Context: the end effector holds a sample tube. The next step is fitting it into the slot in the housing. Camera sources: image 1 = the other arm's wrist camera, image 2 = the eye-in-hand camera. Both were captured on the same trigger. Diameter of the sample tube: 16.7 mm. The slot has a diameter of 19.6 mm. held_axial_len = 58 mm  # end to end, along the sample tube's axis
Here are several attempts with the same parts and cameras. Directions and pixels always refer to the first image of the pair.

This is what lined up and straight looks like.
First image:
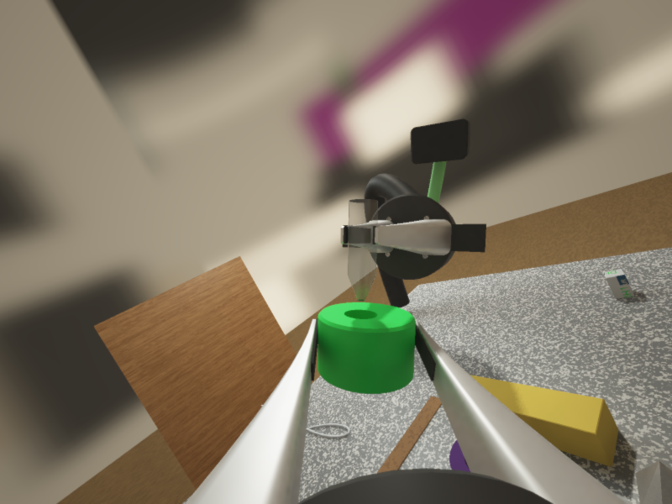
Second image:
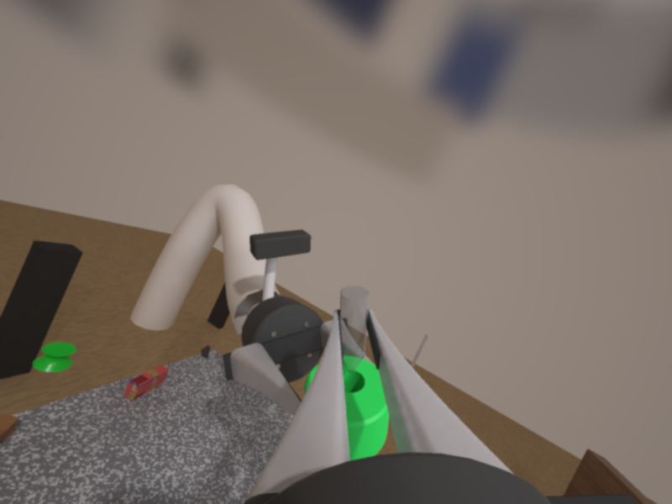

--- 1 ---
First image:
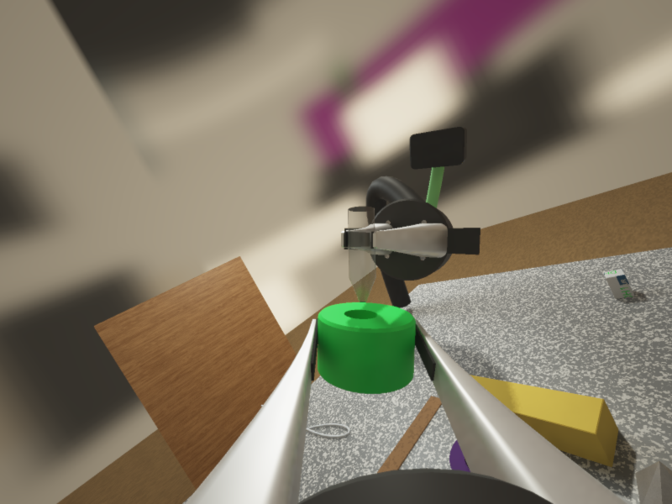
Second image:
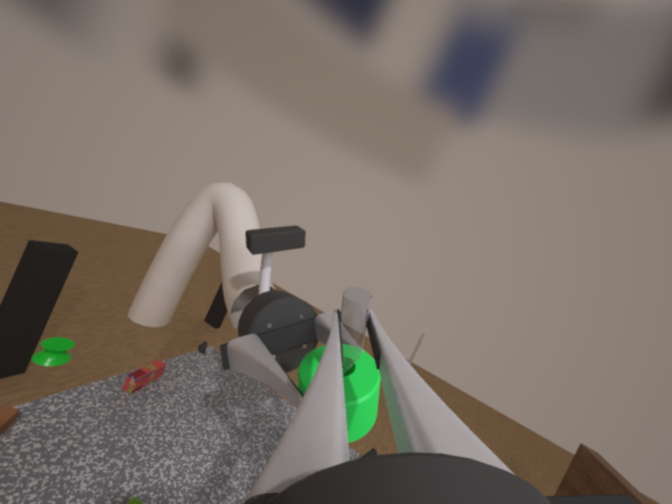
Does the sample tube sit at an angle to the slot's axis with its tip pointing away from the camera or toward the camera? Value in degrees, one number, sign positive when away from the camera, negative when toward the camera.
-6
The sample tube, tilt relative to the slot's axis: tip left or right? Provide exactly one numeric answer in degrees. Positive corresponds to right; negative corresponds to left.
2
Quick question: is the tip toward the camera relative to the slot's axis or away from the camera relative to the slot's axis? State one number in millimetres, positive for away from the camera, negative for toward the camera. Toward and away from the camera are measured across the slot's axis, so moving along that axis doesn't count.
8.0

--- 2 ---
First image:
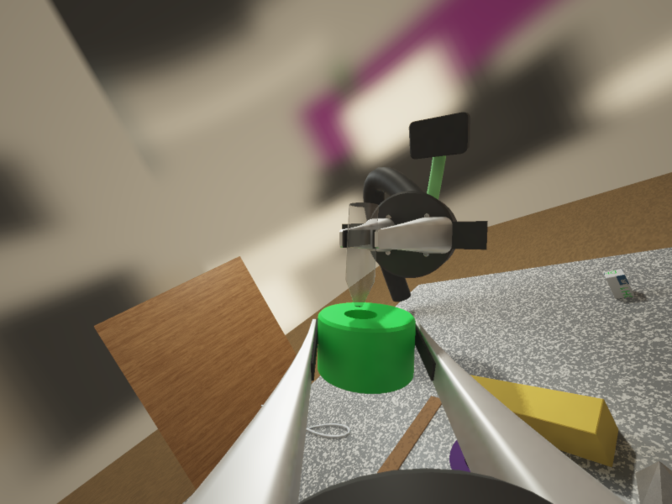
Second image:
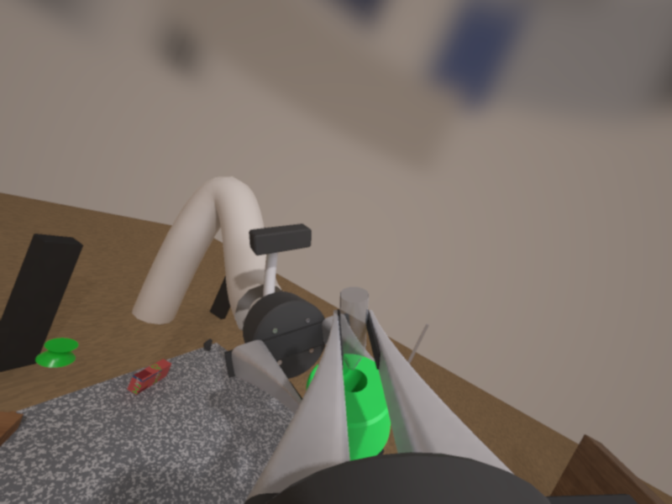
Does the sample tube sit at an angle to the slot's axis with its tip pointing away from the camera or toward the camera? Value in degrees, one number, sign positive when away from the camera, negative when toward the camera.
-2
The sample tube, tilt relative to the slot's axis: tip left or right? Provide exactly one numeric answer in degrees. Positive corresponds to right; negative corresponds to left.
-2
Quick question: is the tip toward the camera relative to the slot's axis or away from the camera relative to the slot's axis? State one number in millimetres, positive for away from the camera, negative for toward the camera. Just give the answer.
-4.5

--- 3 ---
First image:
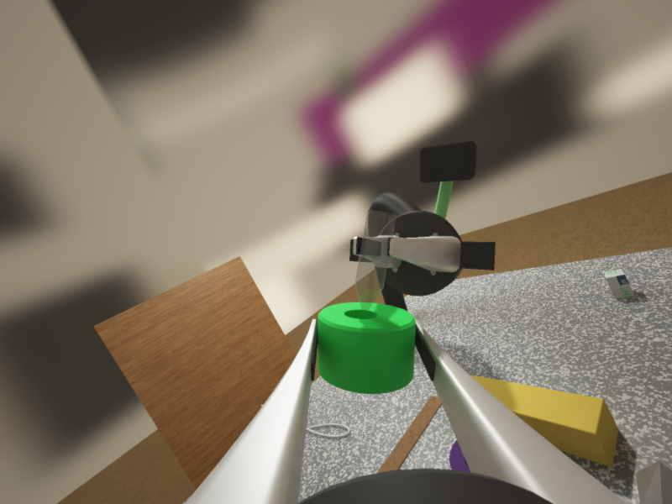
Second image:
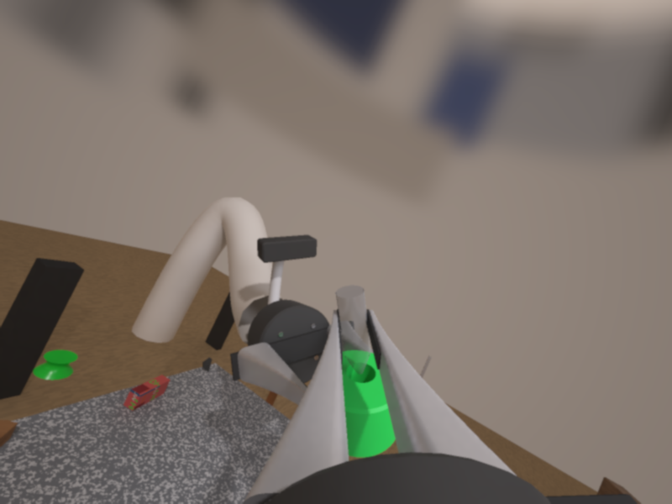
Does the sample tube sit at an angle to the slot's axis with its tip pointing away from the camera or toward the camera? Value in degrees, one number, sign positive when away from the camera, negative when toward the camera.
2
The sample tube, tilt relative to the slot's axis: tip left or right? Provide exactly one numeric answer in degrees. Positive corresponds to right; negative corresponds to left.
-8
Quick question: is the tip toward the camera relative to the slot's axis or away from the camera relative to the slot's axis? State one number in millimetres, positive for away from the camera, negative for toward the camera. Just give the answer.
1.9

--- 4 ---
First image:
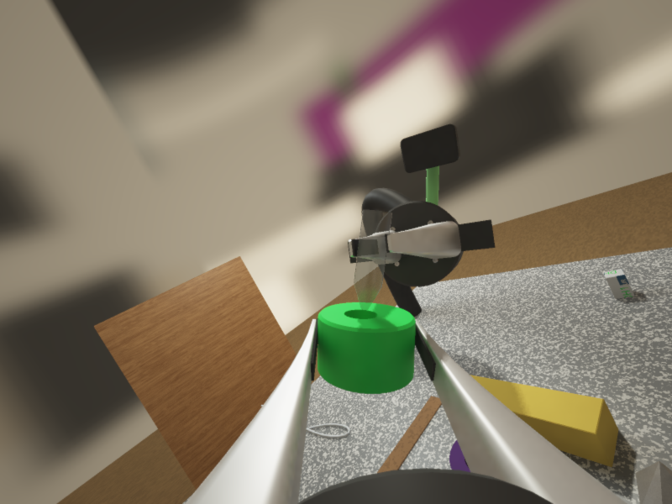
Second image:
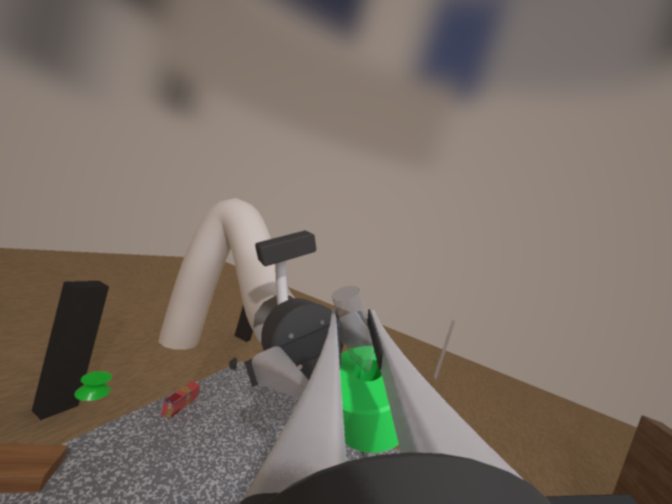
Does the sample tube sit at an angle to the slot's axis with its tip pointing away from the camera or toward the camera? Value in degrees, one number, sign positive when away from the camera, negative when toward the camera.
3
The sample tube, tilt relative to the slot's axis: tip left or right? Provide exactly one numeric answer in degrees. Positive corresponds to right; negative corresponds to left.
-6
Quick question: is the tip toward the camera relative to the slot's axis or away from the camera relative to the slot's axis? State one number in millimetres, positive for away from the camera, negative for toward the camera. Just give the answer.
1.6
